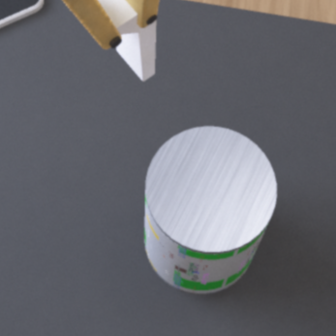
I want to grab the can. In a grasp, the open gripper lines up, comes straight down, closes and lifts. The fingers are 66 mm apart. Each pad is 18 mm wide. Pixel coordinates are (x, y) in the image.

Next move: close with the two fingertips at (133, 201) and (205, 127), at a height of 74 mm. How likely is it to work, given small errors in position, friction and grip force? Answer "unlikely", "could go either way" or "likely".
unlikely
